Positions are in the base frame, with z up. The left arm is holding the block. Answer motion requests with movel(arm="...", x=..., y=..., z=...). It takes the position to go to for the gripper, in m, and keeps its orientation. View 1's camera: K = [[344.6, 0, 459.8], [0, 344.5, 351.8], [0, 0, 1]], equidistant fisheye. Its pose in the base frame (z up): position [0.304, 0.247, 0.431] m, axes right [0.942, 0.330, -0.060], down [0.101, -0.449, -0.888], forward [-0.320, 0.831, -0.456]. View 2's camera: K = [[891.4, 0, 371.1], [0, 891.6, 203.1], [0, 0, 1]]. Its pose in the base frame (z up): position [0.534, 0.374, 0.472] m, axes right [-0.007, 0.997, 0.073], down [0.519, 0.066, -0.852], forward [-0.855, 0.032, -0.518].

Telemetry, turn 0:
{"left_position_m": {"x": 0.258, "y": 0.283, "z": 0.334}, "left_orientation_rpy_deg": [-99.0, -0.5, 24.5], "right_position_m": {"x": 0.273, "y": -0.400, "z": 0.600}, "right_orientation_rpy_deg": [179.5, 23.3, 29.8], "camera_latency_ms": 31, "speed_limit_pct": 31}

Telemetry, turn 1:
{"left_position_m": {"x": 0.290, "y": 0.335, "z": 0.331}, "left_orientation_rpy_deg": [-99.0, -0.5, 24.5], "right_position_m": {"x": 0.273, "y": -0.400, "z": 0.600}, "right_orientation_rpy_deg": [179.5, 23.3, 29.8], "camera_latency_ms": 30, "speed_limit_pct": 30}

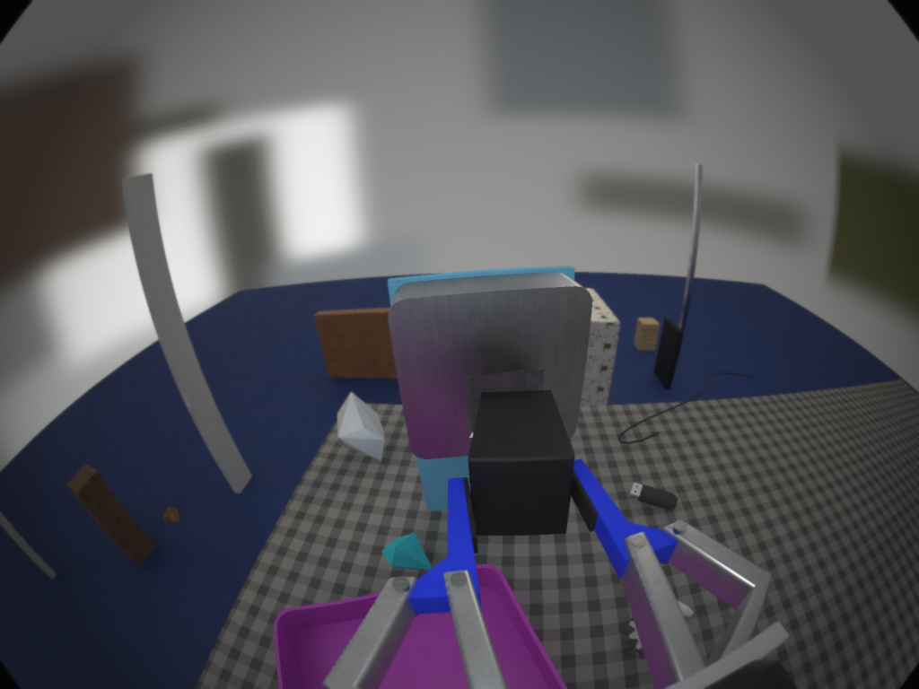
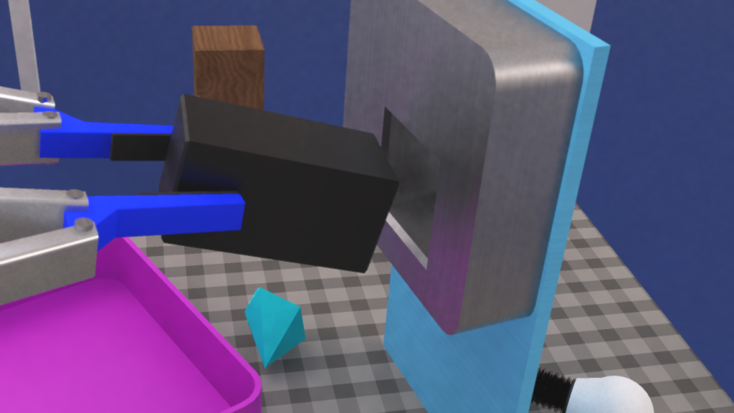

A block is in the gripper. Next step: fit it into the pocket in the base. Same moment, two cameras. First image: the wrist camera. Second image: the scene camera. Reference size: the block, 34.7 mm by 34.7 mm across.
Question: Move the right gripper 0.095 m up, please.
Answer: movel(arm="right", x=0.273, y=-0.400, z=0.695)

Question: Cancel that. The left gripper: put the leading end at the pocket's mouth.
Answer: movel(arm="left", x=0.281, y=0.346, z=0.333)
